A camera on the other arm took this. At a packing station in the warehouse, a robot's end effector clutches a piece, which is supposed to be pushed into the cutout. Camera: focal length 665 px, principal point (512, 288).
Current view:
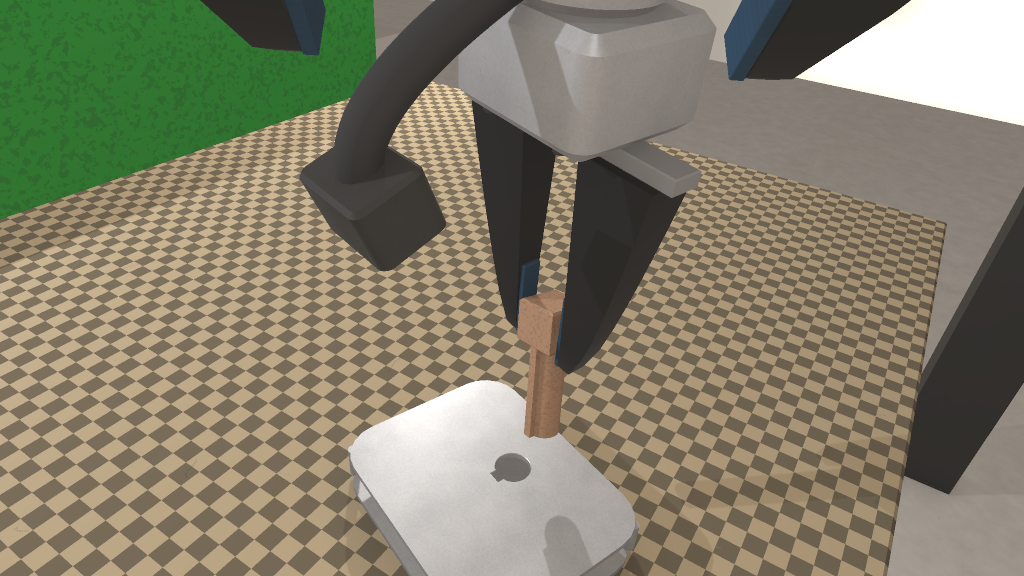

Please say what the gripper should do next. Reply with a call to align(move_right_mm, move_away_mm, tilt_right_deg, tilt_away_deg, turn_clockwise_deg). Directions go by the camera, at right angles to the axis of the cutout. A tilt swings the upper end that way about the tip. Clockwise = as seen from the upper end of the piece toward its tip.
align(-11.3, -5.2, 1, -13, 2)
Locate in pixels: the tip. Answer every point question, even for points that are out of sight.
(542, 429)
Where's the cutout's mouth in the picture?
(512, 467)
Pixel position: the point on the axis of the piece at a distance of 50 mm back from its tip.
(552, 325)
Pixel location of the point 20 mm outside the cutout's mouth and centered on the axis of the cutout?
(515, 436)
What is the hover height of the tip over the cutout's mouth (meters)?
0.0210 m
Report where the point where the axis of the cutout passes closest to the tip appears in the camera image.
(516, 434)
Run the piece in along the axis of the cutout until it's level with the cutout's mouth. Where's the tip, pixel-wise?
(538, 461)
